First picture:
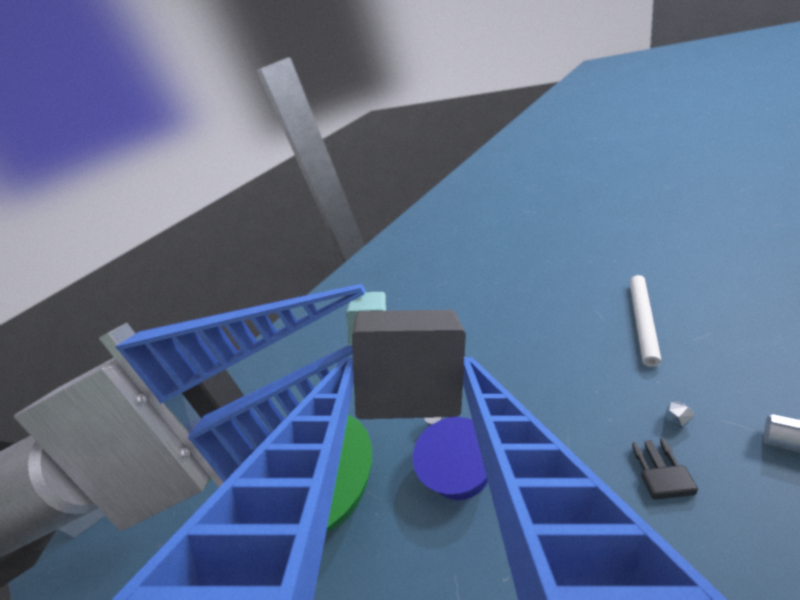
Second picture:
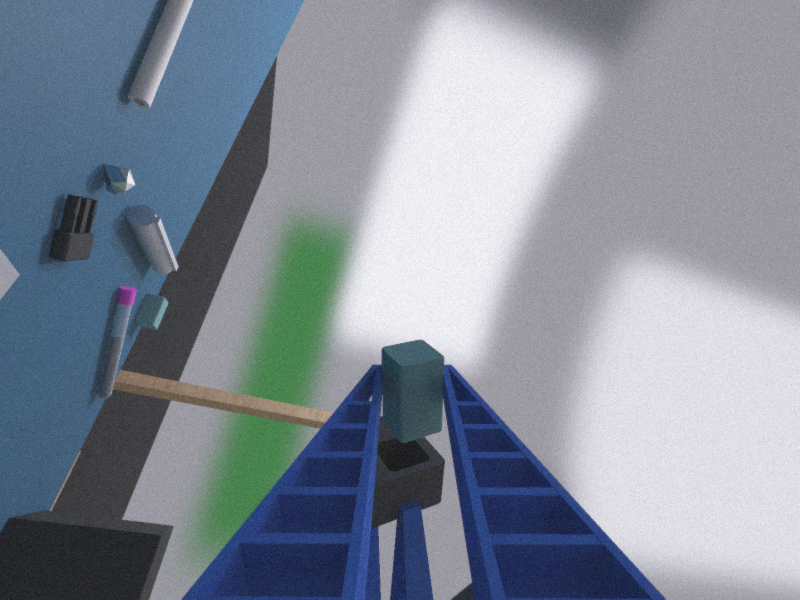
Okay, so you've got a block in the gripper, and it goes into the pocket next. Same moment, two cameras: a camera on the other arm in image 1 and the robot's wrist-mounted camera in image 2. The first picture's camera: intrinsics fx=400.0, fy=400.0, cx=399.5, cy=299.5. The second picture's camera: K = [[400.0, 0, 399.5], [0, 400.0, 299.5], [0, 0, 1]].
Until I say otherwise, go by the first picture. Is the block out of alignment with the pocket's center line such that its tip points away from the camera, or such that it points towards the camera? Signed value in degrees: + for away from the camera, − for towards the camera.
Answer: -3
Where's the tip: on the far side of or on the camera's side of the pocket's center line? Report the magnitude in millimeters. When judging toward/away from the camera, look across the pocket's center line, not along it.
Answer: far side, 2 mm
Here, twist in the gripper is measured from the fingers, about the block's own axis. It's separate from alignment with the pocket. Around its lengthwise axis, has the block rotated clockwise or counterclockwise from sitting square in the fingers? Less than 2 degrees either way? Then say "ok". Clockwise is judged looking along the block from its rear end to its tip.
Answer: counterclockwise
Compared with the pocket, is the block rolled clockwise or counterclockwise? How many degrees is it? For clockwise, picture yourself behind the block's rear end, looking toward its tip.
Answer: clockwise, 2 degrees
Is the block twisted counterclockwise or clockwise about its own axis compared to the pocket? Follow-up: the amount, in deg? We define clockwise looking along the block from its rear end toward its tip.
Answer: clockwise, 2 degrees
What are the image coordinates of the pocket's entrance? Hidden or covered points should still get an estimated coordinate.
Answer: (388, 343)
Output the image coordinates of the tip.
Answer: (366, 328)
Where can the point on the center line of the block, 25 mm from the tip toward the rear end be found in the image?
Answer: (368, 311)
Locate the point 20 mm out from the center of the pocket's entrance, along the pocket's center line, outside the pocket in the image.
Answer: (388, 323)
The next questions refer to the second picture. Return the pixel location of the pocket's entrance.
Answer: (401, 451)
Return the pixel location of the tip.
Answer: (411, 424)
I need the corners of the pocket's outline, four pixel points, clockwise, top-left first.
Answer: (371, 444), (410, 433), (432, 459), (390, 472)
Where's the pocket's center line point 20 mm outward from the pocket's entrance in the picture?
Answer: (403, 408)
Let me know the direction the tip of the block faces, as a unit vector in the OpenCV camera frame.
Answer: [0.00, 0.95, 0.31]
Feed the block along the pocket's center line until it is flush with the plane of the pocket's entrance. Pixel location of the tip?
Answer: (408, 467)
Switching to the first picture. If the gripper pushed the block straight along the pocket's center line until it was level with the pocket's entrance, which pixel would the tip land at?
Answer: (364, 347)
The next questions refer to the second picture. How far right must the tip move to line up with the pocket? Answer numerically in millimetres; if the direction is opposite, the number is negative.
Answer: -3
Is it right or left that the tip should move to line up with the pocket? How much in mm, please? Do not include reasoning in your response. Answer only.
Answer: left, 3 mm
